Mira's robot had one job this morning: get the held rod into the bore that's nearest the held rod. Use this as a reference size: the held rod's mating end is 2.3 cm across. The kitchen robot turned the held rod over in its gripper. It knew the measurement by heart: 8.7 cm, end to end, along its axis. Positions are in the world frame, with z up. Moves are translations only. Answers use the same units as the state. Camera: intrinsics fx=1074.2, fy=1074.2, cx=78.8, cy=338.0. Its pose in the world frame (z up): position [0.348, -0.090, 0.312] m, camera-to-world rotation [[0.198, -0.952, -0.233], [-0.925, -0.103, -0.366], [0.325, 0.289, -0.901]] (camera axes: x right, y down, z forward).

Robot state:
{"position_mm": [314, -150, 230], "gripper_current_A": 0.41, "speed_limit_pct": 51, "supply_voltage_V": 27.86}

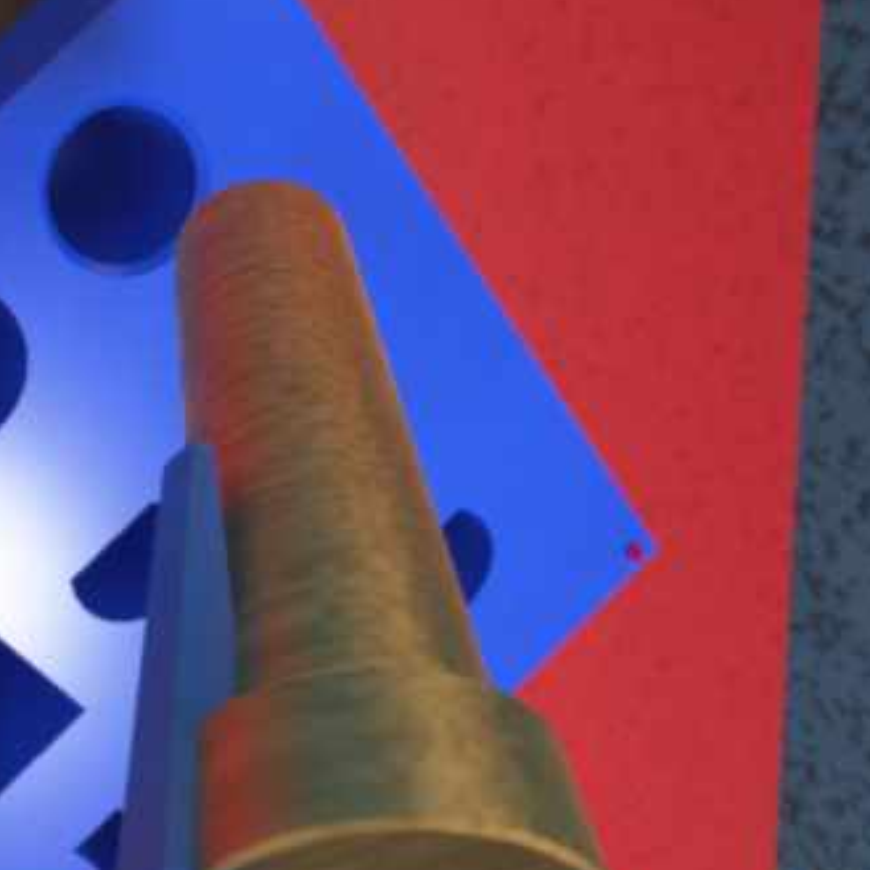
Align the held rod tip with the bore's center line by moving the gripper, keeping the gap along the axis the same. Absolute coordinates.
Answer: [315, -149, 230]
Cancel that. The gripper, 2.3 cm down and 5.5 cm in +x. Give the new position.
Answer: [369, -150, 207]
